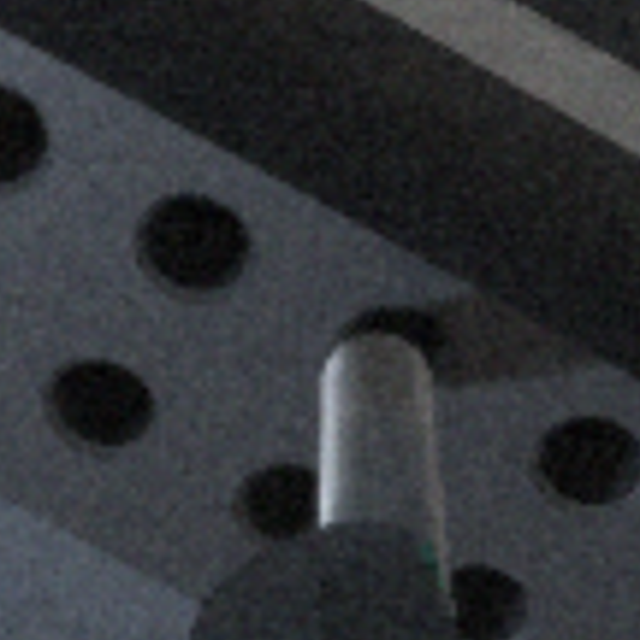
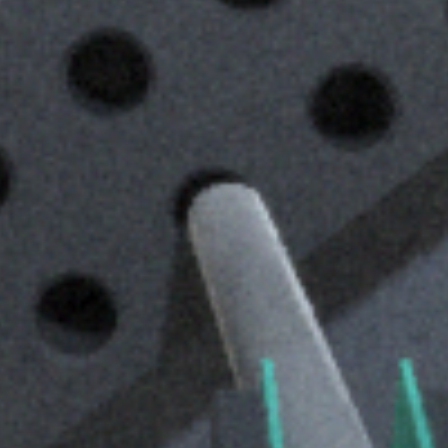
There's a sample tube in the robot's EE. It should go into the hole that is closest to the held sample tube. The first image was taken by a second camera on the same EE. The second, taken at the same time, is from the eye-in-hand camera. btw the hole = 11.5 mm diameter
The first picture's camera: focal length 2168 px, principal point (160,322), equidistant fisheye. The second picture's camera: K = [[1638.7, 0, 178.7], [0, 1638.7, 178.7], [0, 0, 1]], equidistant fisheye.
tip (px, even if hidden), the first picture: (376,379)
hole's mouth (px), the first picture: (397,360)
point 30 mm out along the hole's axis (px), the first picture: (349,524)
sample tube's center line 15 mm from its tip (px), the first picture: (378,435)
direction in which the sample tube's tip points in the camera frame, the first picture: [0.08, -0.34, 0.94]
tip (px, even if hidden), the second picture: (226,218)
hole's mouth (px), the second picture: (213,216)
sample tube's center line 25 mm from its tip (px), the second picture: (256,297)
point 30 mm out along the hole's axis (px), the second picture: (223,257)
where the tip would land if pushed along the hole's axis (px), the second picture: (224,211)
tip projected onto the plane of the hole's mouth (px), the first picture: (385,350)
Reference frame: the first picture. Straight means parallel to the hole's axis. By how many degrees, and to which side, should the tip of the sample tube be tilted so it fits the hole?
7° to the right
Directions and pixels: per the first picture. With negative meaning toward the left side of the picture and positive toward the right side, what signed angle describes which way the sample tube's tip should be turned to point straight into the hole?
+7°
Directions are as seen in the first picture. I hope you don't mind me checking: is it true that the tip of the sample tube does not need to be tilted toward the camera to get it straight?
No
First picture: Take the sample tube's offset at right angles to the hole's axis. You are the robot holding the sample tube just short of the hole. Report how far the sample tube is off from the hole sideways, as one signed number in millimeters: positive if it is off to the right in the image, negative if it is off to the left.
-1.5 mm
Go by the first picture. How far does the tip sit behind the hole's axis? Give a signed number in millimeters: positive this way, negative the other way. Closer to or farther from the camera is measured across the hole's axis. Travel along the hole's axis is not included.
-0.8
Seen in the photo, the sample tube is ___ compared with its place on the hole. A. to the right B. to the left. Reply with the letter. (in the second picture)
A
